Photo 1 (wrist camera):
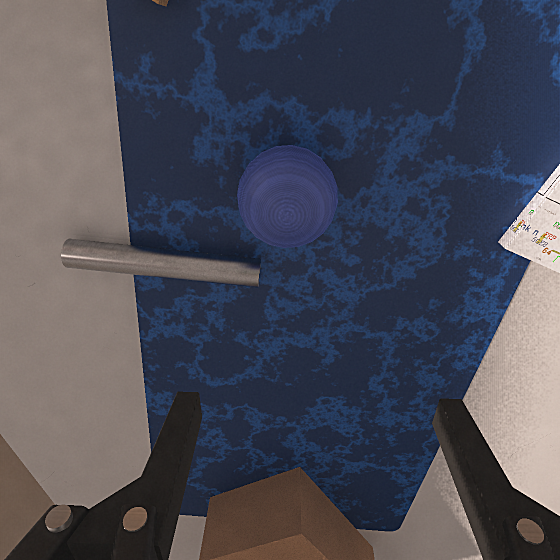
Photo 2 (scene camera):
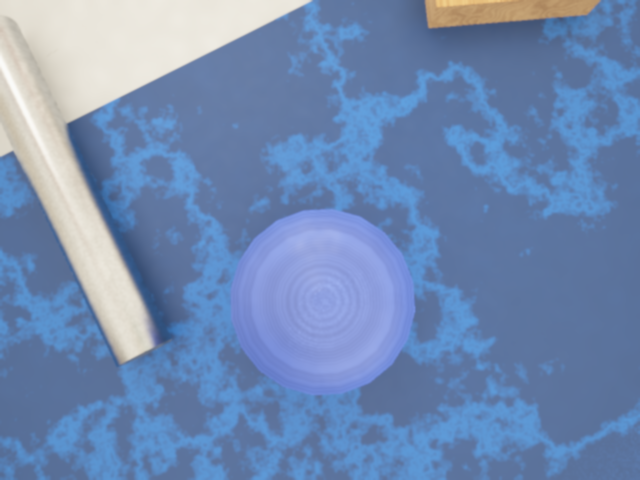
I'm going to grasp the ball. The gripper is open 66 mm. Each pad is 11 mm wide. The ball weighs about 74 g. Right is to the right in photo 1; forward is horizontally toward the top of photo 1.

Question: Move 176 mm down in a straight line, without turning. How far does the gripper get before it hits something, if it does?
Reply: About 140 mm
